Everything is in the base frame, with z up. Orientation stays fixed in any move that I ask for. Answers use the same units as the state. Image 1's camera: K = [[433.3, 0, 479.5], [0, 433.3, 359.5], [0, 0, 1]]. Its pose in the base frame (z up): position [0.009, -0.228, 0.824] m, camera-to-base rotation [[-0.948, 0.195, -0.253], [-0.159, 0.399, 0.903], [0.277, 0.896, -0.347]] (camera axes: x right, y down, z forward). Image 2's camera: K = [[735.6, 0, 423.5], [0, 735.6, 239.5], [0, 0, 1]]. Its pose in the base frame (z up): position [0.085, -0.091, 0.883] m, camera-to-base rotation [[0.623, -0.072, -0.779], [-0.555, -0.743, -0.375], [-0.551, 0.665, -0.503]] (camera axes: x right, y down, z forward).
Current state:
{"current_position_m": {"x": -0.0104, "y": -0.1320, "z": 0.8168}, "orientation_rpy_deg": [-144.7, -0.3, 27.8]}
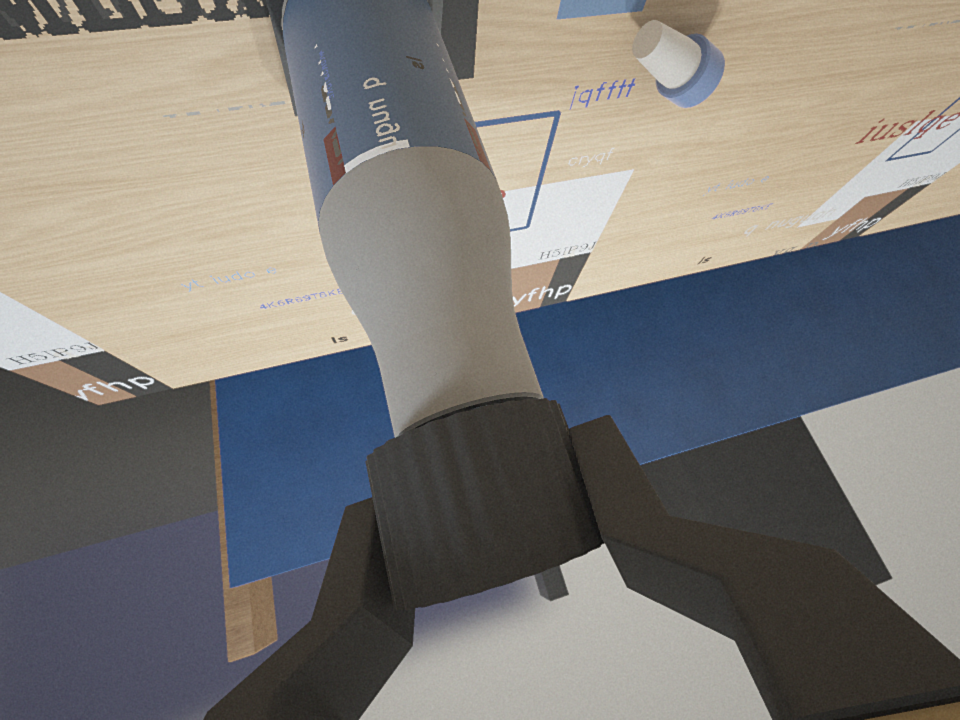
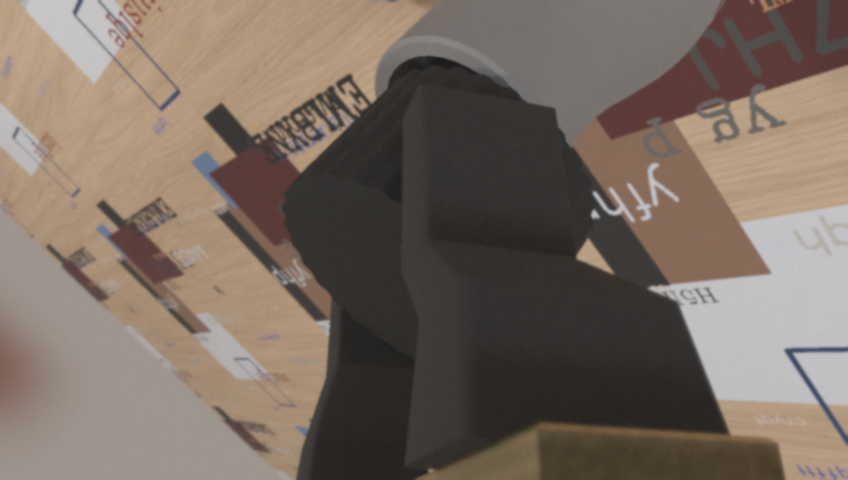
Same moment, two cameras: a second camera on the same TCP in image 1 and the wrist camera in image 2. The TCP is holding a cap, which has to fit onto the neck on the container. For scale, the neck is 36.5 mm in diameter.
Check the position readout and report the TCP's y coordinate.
-0.1320 m
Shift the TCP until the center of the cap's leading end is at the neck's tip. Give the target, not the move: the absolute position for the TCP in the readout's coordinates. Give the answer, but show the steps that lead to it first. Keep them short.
Now at {"x": -0.0104, "y": -0.1320, "z": 0.8168}
Move by {"x": -0.0037, "y": 0.0075, "z": -0.0038}
x: -0.0104 - 0.0037 = -0.0141
y: -0.1320 + 0.0075 = -0.1245
z: 0.8168 - 0.0038 = 0.8130
Final answer: {"x": -0.0141, "y": -0.1245, "z": 0.8130}
